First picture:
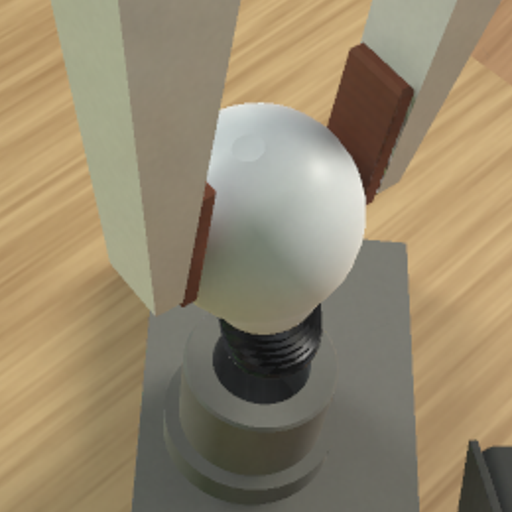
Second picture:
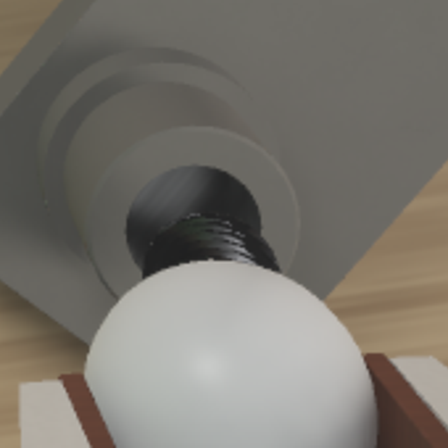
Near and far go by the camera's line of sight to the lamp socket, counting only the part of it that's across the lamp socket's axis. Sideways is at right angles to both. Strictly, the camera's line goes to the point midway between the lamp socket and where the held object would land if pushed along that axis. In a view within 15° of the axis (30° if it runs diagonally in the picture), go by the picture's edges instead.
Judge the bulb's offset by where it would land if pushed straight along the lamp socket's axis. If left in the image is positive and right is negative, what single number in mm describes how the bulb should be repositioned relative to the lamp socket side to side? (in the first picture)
+0.7 mm

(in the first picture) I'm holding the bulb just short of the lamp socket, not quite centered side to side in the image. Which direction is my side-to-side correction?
Leftward.

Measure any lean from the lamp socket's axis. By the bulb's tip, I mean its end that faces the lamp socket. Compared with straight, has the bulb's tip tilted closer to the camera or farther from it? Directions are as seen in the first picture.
Farther from the camera.

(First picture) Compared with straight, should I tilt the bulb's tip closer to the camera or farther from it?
Closer to the camera.

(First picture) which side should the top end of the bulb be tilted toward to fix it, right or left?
right

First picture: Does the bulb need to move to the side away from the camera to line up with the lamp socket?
Yes

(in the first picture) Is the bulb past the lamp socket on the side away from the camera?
No
